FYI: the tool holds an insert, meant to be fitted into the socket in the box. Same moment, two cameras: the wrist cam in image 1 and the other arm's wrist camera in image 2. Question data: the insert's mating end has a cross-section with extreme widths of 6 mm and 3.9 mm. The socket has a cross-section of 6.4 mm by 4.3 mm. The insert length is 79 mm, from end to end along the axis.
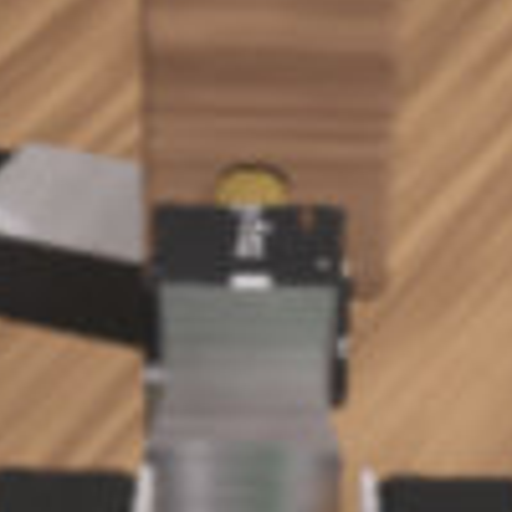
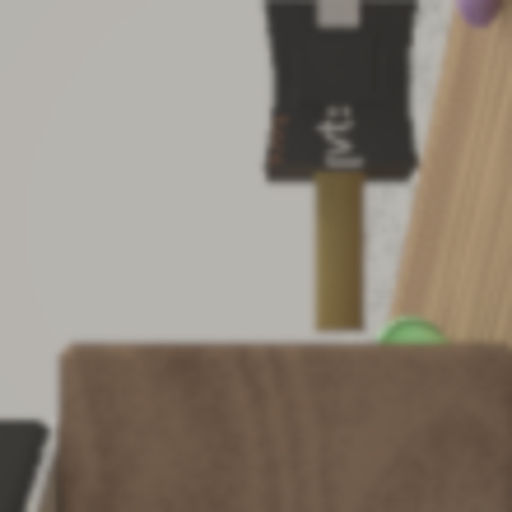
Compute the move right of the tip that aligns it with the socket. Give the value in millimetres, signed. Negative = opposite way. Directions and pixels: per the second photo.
0
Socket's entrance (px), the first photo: (252, 185)
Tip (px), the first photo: (250, 189)
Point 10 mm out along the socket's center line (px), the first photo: (250, 246)
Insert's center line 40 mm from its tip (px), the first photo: (243, 475)
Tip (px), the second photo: (339, 333)
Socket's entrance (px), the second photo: (339, 342)
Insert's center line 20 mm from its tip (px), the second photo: (339, 69)
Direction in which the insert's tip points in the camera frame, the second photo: [0.00, 1.00, -0.06]
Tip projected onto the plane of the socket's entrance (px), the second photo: (339, 342)
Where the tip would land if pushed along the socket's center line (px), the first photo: (250, 185)
